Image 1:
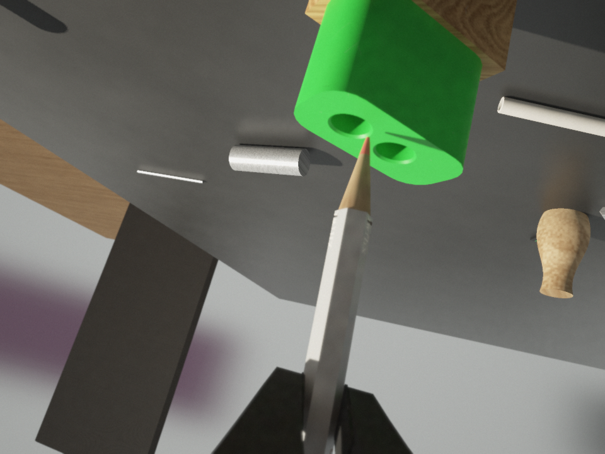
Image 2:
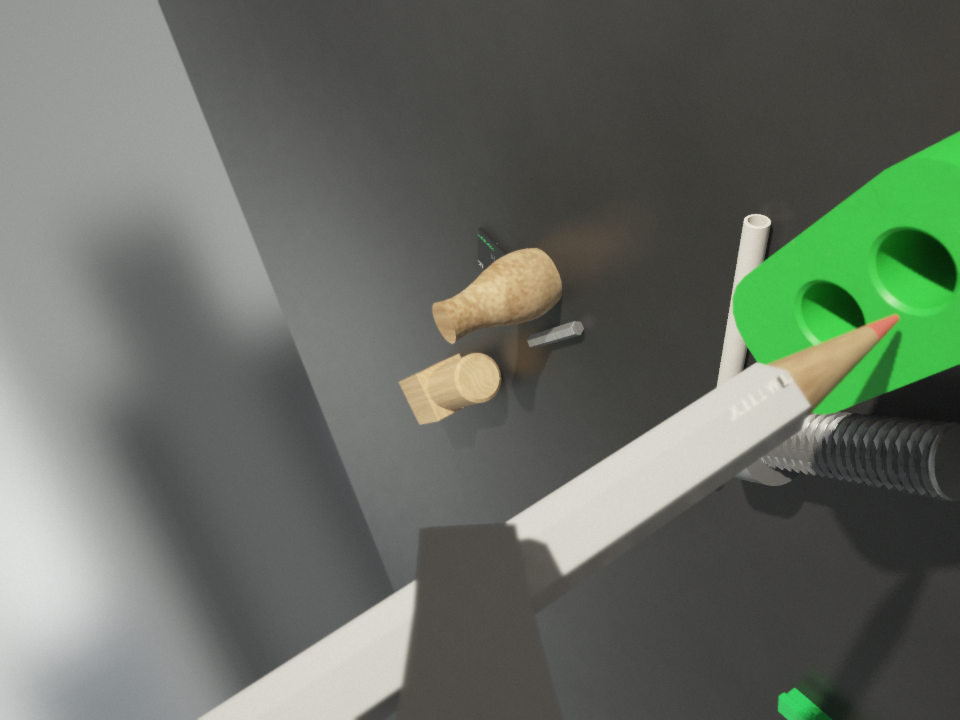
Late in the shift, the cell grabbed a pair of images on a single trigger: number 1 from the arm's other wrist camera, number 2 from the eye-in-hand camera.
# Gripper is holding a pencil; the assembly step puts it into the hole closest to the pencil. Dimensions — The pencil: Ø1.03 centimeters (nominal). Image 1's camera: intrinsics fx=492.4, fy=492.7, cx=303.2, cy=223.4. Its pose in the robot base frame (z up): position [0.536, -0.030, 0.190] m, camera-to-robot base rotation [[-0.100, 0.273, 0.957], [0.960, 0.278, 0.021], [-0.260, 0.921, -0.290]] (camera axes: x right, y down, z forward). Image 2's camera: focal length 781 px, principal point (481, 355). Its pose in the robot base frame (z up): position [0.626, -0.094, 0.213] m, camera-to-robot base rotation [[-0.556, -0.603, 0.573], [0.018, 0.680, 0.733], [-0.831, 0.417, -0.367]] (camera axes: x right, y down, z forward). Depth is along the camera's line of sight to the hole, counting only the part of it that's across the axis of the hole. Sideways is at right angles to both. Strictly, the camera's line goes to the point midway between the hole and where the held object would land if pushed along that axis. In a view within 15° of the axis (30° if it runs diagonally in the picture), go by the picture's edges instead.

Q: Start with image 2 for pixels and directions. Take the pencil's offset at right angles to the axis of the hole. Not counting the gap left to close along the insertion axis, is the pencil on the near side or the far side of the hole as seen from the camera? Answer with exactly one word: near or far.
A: far
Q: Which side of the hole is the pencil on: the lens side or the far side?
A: the far side
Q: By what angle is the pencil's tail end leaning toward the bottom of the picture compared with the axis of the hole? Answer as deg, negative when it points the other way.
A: 1
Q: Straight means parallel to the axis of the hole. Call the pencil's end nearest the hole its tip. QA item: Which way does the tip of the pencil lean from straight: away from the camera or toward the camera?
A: The tip leans 3° toward the camera.
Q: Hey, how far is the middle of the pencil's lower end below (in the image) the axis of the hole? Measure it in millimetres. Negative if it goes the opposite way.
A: 4.3
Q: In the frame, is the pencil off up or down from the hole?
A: down
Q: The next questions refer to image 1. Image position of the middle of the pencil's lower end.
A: (368, 137)
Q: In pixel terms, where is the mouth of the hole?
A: (350, 126)
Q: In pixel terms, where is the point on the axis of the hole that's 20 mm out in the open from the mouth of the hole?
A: (333, 189)
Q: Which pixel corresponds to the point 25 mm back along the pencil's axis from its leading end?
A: (352, 221)
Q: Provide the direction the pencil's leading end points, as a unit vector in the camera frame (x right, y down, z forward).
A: [0.20, -0.94, 0.28]
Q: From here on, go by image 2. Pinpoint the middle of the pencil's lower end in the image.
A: (896, 317)
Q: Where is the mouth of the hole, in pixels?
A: (911, 271)
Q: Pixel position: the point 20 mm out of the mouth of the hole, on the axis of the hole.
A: (813, 330)
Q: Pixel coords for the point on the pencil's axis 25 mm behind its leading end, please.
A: (768, 402)
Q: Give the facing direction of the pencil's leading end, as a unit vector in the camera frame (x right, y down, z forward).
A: [0.83, -0.46, 0.32]
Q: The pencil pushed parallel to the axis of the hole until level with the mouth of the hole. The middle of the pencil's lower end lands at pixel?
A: (909, 309)
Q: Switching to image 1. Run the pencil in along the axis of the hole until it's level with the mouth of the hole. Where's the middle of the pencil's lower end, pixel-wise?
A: (370, 128)
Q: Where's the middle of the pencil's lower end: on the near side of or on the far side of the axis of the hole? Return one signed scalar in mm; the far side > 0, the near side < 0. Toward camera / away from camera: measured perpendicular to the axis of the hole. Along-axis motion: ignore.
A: -1.6
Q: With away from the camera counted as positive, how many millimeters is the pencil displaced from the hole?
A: -1.6 mm
